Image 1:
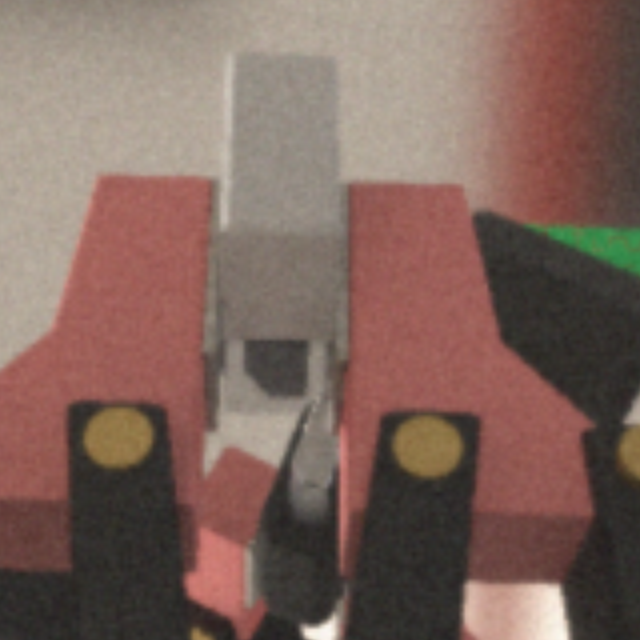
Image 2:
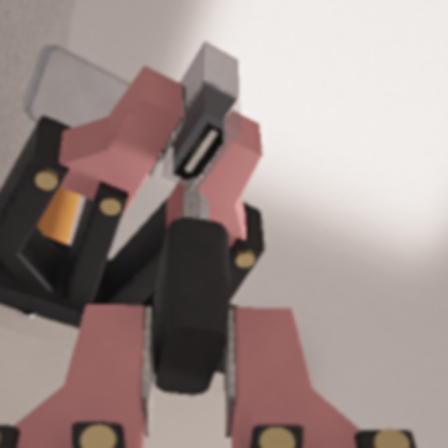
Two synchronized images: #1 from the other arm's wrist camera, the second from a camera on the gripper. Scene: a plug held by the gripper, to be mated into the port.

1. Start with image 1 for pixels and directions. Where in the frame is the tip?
[326, 429]
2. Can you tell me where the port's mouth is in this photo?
[275, 326]
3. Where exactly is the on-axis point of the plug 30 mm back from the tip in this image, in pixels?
[315, 557]
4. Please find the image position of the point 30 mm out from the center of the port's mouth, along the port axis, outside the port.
[271, 494]
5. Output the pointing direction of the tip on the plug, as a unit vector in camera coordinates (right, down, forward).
[0.01, -0.58, -0.82]
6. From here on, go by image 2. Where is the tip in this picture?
[190, 221]
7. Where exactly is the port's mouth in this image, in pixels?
[200, 154]
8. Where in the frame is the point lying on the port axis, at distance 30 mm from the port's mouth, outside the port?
[200, 264]
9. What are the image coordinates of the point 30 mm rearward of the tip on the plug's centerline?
[189, 361]
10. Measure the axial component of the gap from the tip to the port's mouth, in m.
0.028 m
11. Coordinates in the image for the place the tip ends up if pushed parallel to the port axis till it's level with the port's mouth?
[192, 116]
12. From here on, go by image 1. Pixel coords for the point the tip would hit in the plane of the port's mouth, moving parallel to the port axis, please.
[341, 265]
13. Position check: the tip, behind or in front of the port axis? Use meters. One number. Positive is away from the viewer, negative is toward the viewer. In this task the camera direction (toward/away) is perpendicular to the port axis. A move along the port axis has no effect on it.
+0.007
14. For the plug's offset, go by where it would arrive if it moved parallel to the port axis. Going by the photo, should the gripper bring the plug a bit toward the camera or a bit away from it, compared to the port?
A bit toward the camera, 7 mm.
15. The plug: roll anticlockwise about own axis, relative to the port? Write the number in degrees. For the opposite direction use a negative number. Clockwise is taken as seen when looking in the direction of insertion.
+19
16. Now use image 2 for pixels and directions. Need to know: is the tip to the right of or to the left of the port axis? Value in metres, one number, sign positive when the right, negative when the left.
-0.002
